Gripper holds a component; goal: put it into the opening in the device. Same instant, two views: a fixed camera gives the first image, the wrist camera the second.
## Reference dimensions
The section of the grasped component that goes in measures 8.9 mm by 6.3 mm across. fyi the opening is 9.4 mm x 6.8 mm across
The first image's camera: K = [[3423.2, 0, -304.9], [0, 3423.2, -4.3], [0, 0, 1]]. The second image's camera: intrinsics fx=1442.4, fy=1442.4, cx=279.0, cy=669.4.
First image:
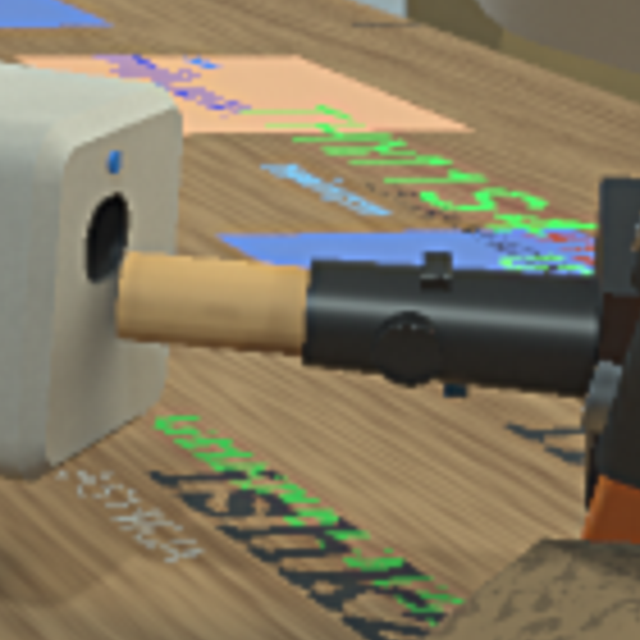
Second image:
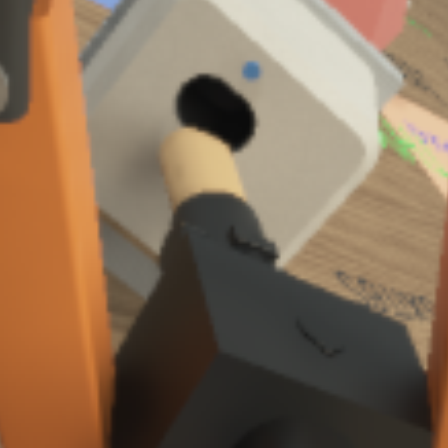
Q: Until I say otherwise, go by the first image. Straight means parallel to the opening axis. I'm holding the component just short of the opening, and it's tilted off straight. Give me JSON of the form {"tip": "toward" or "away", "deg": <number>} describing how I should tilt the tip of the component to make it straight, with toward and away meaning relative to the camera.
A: {"tip": "away", "deg": 15}
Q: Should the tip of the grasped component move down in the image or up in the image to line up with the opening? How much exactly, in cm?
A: Up, 0.4 cm
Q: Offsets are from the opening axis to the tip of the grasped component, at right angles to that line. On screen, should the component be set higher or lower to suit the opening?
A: higher
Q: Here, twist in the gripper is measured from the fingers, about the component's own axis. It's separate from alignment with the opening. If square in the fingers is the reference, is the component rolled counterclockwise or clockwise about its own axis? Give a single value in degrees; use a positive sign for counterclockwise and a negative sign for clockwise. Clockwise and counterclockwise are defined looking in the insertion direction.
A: -31
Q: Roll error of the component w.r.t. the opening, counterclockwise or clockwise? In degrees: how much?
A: Counterclockwise, 10°
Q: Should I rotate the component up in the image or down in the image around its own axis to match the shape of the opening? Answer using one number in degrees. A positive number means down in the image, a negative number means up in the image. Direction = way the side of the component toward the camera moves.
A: -10
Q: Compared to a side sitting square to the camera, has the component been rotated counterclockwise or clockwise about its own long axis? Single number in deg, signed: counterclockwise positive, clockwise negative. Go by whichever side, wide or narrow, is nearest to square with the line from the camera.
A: +24
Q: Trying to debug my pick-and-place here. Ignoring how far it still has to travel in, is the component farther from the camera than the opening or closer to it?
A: Farther
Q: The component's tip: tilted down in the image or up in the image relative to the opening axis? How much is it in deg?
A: Down, 4°
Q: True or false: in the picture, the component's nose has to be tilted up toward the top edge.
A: True
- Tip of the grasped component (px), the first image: (122, 295)
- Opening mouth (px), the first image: (107, 238)
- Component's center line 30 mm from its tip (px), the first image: (493, 328)
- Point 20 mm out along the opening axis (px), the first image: (340, 275)
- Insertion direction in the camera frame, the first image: [-0.88, -0.11, 0.47]
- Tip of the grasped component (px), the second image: (195, 157)
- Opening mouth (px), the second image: (215, 115)
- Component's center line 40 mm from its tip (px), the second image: (256, 366)
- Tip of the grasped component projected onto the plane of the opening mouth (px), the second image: (196, 153)
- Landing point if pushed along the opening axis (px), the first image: (108, 293)
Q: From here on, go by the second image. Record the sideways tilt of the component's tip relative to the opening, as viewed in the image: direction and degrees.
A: Left, 14°
